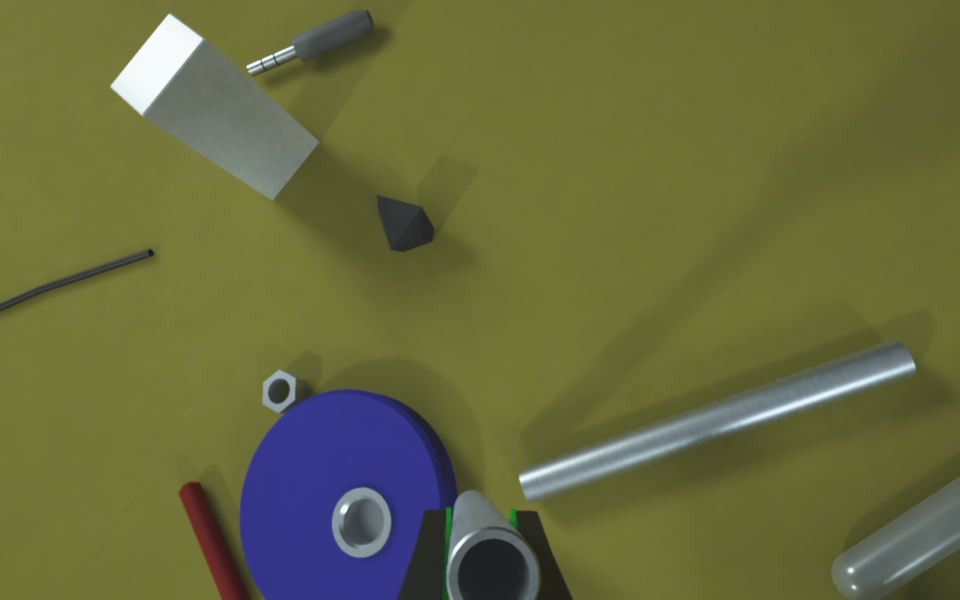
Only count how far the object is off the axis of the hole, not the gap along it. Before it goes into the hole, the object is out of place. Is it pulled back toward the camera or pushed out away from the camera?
Pulled back

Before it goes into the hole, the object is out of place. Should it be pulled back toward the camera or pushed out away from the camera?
Pushed out

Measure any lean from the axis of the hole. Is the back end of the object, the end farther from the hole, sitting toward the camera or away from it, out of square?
Toward the camera

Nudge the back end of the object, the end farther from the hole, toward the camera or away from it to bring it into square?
Away from it
